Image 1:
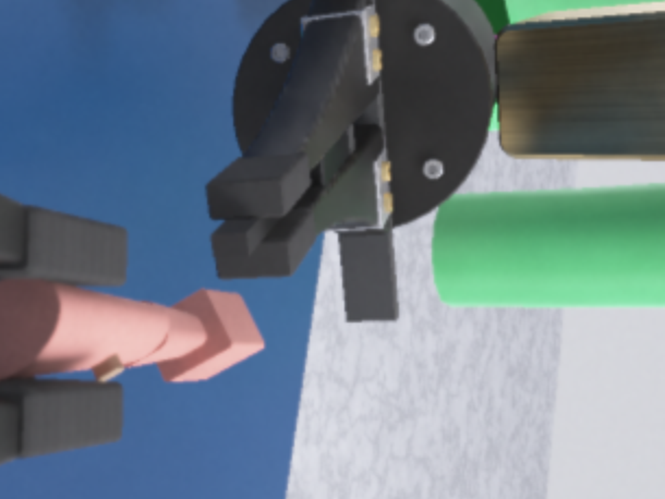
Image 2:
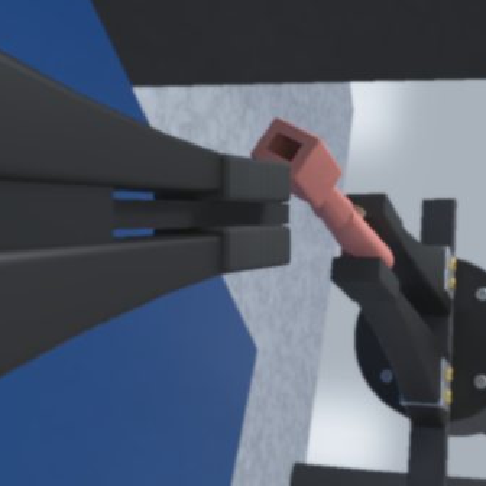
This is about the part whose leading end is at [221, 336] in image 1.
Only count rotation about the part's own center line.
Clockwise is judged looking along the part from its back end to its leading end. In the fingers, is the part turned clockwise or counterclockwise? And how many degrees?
counterclockwise, 29.3°
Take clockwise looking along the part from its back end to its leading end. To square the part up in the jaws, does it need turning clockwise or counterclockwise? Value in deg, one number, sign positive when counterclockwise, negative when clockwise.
-29.3
